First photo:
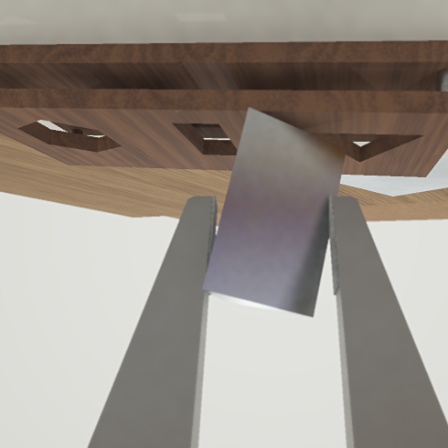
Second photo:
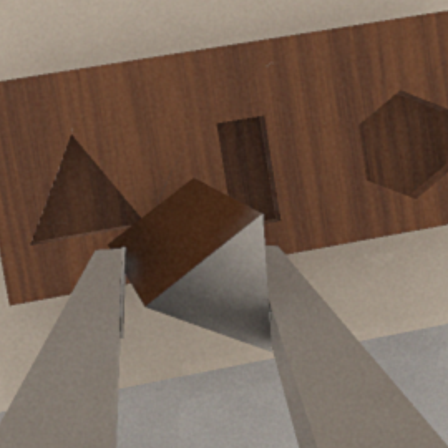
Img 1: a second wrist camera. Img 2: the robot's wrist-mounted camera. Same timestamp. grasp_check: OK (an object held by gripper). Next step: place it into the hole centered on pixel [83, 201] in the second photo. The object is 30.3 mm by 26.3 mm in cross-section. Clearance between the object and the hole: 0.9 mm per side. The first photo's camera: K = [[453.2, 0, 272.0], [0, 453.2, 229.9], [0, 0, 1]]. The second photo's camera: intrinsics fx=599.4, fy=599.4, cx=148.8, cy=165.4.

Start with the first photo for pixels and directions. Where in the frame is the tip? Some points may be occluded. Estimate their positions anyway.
(285, 138)

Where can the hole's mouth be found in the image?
(362, 144)

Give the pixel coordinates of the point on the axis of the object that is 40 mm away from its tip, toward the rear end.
(253, 276)

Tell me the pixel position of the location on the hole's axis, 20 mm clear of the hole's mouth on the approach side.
(359, 209)

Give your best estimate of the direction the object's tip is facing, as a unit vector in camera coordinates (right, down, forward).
[0.22, -0.95, 0.22]

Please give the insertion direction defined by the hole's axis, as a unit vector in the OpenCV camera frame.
[0.07, -0.99, 0.12]

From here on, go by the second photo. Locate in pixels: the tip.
(168, 234)

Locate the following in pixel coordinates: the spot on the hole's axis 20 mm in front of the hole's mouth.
(80, 209)

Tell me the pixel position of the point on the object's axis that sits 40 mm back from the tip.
(215, 280)

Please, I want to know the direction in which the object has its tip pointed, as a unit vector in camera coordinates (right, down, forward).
[-0.23, -0.14, 0.96]

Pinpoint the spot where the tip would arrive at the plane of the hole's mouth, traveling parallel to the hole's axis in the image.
(167, 232)

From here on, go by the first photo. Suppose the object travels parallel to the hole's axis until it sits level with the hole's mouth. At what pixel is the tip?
(286, 128)

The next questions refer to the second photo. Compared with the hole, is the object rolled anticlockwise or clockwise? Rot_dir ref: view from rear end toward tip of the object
Clockwise

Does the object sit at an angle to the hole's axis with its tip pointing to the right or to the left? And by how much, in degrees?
Left, 8.5°

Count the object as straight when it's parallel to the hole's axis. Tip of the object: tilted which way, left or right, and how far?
8.5° to the left

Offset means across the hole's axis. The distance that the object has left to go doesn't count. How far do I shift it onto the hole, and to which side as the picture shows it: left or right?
24 mm to the left

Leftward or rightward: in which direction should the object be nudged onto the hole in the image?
Leftward

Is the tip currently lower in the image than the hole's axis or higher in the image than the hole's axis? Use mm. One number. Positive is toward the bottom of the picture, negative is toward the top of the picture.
+9

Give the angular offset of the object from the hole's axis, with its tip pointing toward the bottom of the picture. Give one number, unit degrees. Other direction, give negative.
-5.9

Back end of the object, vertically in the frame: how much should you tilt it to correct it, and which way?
5.9°, up

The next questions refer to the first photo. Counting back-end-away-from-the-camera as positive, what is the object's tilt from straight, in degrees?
-6.9 degrees

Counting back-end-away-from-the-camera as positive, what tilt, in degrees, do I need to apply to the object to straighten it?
6.9 degrees
